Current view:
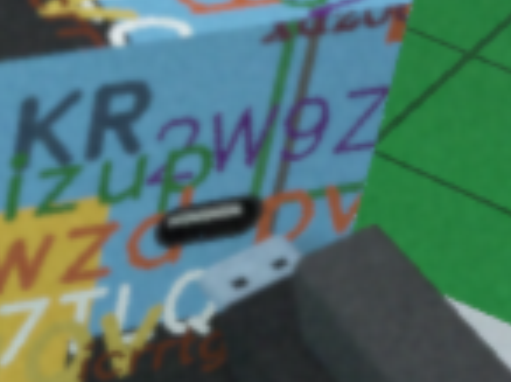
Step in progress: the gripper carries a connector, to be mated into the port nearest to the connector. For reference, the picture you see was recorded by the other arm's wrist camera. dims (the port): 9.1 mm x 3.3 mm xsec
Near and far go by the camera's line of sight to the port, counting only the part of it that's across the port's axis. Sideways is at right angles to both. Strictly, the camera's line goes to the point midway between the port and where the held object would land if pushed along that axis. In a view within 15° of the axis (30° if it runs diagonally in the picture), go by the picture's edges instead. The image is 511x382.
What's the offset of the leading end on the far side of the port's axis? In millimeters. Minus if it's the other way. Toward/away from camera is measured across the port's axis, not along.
0.7

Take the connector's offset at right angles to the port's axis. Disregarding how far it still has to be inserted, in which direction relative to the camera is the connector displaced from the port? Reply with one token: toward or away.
away

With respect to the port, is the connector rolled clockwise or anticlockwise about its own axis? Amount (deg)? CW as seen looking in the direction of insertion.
19° anticlockwise

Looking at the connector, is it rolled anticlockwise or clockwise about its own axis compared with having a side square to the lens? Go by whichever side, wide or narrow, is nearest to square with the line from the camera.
Clockwise

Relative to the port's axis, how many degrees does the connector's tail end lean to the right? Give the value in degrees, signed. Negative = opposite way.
2
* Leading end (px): (241, 261)
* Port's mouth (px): (209, 221)
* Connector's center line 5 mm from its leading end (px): (273, 296)
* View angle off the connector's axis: 47°
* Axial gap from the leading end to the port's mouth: 5.0 mm
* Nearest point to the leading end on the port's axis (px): (238, 257)
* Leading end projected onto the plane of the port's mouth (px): (212, 225)
